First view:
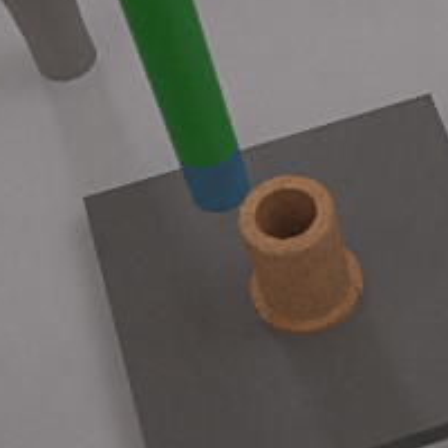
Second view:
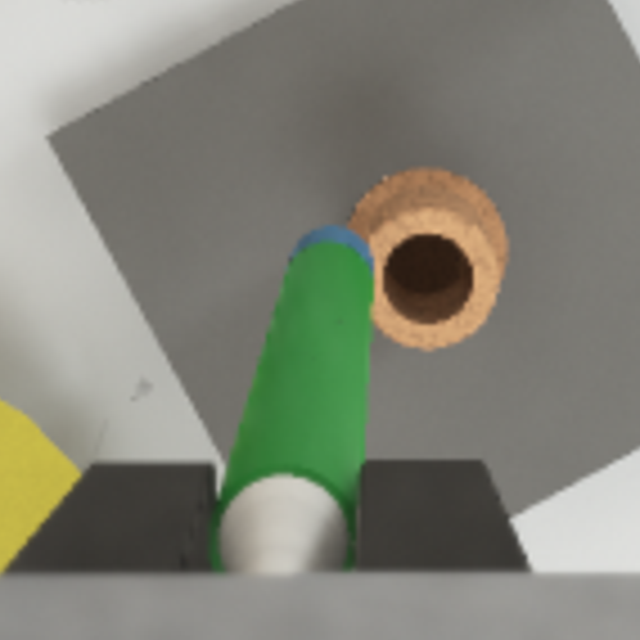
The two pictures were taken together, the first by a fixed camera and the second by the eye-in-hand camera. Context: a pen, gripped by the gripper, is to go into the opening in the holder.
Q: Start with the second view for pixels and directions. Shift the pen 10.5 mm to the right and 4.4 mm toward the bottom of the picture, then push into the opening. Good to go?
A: Yes. It's already straight, so go ahead.
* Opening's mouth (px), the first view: (285, 213)
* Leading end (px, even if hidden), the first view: (221, 192)
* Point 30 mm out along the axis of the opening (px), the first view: (253, 100)
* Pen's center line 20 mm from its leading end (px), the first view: (193, 110)
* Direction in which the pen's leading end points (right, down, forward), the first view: [0.05, 0.51, 0.86]
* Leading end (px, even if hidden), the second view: (331, 267)
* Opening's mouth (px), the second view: (427, 278)
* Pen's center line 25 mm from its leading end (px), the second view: (324, 308)
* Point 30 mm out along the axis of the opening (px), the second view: (431, 325)
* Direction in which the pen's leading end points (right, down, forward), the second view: [-0.02, -0.01, 1.00]
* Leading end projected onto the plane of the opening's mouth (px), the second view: (337, 241)
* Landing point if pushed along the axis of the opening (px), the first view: (245, 262)
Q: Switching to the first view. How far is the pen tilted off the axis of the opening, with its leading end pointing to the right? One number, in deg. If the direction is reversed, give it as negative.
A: 0
